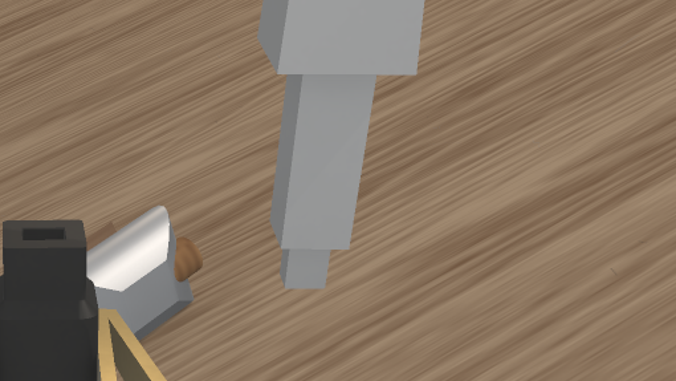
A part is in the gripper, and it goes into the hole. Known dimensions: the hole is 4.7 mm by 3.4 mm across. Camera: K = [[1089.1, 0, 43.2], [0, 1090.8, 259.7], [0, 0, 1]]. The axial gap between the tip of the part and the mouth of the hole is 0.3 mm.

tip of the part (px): [301, 282]
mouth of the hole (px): [43, 233]
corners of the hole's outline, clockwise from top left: [23, 228], [63, 227], [65, 239], [23, 239]
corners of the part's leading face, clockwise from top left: [279, 275], [318, 275], [324, 289], [284, 288]
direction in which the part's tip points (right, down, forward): [-0.01, 0.88, 0.48]
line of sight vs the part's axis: 61°
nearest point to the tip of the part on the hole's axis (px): [43, 231]
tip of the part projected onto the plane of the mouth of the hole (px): [301, 284]

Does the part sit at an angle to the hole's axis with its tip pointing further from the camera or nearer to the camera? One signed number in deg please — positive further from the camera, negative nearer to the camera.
+4

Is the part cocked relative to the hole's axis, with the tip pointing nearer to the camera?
no

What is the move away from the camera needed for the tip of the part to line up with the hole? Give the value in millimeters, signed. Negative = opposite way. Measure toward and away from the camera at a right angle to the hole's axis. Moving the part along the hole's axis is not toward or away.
+9.9

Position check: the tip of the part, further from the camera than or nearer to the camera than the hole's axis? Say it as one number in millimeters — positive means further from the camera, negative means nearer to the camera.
-9.9

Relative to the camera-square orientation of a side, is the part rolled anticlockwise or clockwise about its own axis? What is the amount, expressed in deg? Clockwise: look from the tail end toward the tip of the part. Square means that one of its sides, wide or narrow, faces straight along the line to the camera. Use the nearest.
anticlockwise, 15°
